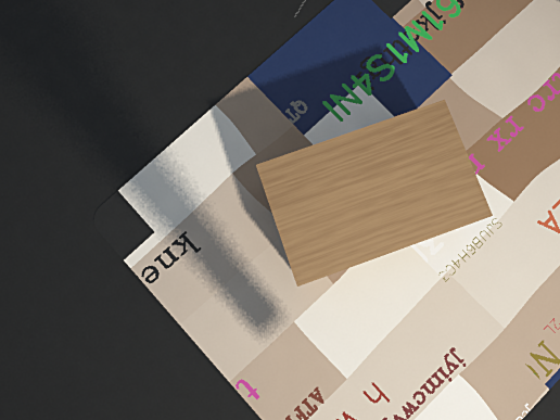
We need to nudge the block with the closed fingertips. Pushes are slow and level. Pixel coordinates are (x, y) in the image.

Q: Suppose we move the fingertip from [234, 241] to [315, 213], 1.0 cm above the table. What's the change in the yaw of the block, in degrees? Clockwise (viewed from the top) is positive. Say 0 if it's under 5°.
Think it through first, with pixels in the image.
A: In the image, it goes mostly right.
The center of mass is at [368, 195].
The push's line passes through the center of mass.
Pushing right, through the center of mass, slides it with almost no turn.
Answer: 0
